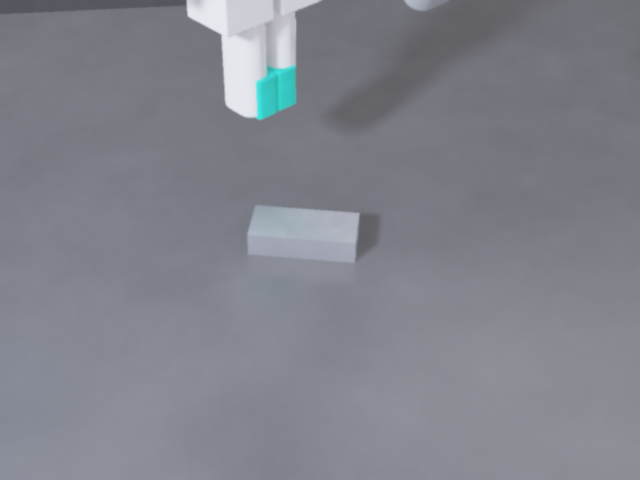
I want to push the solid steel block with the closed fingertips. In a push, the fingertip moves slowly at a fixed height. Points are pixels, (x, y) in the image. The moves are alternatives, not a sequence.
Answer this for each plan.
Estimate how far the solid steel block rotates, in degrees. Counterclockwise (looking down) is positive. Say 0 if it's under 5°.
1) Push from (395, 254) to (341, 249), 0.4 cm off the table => -18
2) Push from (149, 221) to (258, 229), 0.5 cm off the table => 0
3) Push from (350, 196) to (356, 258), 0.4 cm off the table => -63
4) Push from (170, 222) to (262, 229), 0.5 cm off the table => 0
